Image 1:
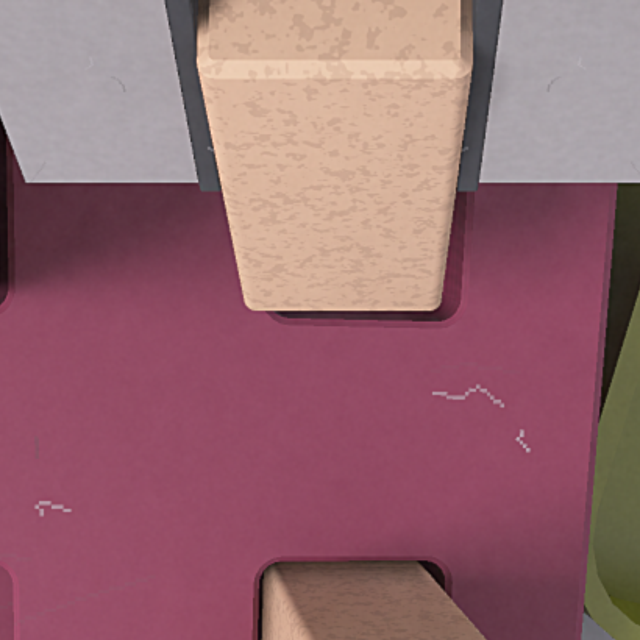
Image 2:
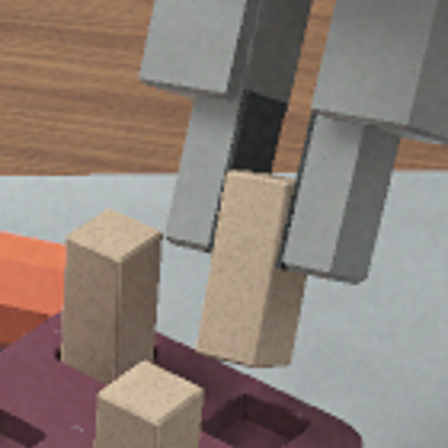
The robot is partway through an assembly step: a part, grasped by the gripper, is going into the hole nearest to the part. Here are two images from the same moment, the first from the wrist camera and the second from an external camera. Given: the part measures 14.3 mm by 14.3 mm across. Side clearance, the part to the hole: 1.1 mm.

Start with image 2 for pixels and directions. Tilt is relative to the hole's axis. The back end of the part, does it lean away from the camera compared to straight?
Yes

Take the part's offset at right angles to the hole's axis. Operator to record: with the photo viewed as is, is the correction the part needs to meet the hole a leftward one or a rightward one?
Rightward

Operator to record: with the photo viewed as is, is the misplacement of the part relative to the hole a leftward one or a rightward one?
Leftward

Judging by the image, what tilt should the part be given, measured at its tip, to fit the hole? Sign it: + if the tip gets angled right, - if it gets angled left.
4°

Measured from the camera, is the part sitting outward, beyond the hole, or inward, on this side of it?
Outward

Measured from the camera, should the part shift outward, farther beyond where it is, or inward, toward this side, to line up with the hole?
Inward
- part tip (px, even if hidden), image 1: (343, 221)
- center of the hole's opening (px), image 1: (369, 219)
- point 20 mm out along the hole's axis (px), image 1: (421, 232)
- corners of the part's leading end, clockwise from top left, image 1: (256, 138), (430, 138), (431, 305), (254, 305)
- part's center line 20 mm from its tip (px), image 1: (339, 91)
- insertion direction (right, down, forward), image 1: [-0.18, -0.27, 0.95]
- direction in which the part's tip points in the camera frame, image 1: [0.00, 0.17, 0.98]
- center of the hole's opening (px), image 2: (254, 424)
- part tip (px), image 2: (242, 360)
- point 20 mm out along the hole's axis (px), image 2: (263, 342)
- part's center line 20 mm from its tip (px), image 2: (260, 259)
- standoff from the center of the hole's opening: 13 mm
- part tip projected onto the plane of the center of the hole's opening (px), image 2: (236, 414)
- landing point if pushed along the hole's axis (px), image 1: (314, 213)
